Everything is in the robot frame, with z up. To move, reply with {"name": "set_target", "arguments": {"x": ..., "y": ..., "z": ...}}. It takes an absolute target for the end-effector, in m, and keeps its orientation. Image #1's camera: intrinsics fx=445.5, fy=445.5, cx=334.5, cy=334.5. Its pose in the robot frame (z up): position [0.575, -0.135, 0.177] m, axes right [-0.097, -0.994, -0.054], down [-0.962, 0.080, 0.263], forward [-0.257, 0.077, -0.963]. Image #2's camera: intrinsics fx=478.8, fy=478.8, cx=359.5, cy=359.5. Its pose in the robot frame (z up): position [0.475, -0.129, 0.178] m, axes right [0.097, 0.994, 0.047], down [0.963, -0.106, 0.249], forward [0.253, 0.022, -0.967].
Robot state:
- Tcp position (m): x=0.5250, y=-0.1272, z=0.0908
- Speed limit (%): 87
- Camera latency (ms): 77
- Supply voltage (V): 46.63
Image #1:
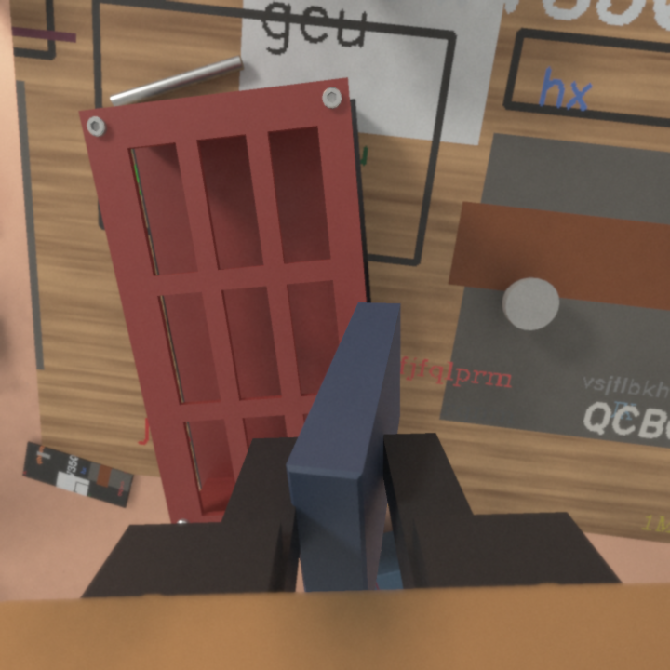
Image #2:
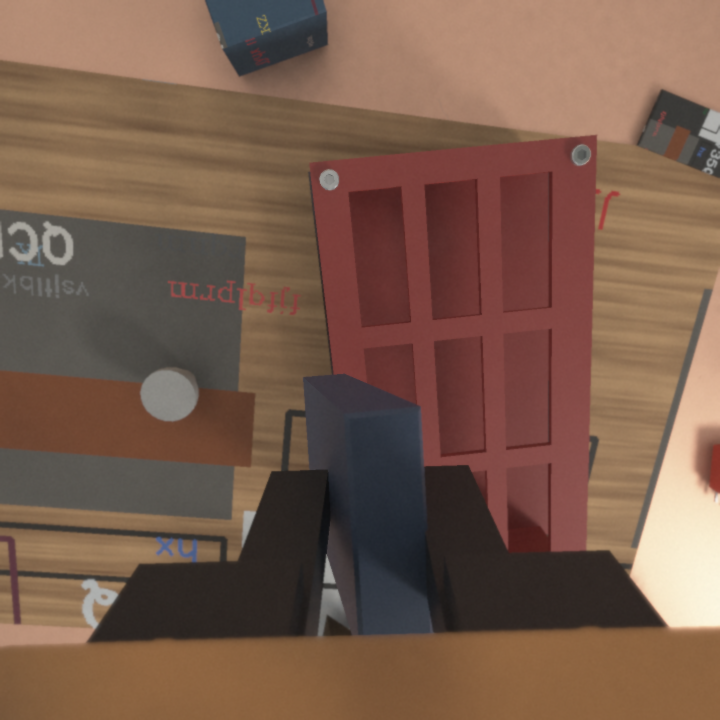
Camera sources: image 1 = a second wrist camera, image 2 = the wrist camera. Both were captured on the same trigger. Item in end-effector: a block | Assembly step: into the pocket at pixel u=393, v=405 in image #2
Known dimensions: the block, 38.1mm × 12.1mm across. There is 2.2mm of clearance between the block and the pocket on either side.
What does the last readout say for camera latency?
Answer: 77 ms
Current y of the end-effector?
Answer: -0.1272 m
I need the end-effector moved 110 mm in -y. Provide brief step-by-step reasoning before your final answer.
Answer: Now at x=0.5250, y=-0.1272, z=0.0908
Move by x=0.0000, y=-0.1100, z=0.0000
x: 0.5250 + 0.0000 = 0.5250
y: -0.1272 - 0.1100 = -0.2372
z: 0.0908 + 0.0000 = 0.0908
=> {"name": "set_target", "arguments": {"x": 0.5250, "y": -0.2372, "z": 0.0908}}
